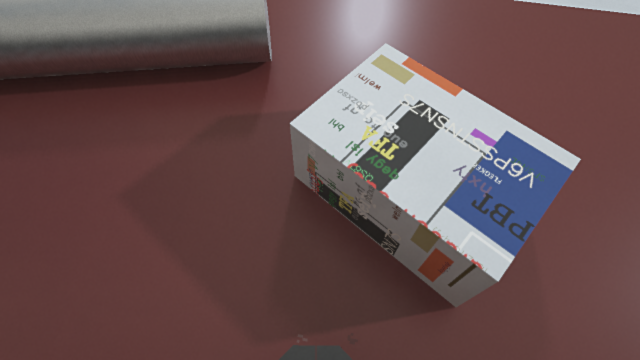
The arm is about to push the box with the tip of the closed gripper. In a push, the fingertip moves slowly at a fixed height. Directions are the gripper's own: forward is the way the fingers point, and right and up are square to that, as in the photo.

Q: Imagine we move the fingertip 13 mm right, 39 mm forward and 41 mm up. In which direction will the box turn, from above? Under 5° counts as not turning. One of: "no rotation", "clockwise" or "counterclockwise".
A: clockwise

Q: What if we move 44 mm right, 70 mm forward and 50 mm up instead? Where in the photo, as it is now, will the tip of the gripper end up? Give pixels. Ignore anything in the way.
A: [430, 121]

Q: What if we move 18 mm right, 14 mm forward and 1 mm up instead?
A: [380, 315]
